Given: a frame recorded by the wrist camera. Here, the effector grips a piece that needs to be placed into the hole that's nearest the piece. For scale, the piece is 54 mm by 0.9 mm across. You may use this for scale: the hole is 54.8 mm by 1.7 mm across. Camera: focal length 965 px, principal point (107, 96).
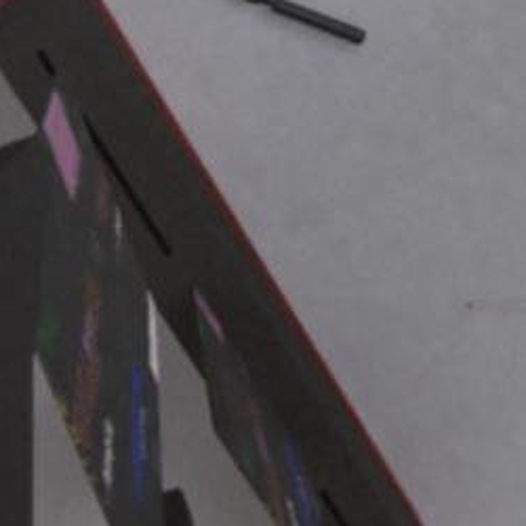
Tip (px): (108, 189)
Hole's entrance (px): (106, 156)
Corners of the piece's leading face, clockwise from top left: (60, 71), (65, 69), (152, 300), (148, 302)
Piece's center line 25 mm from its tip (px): (104, 242)
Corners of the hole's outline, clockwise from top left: (36, 55), (43, 51), (172, 251), (165, 255)
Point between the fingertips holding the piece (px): (101, 335)
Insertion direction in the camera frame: [0.00, -0.29, 0.96]
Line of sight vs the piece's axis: 21°
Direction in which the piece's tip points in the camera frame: [0.03, -0.27, 0.96]
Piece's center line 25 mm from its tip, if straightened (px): (108, 245)
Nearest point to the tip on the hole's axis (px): (106, 190)
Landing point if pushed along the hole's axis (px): (108, 155)
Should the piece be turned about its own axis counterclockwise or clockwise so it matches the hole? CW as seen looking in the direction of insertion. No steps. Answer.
Counterclockwise
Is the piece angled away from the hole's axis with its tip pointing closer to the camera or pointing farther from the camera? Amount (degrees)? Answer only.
1° farther
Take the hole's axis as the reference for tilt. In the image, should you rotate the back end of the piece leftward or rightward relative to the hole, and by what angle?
Rightward, 2°
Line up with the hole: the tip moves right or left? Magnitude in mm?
0.4 mm left
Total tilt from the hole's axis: 2°
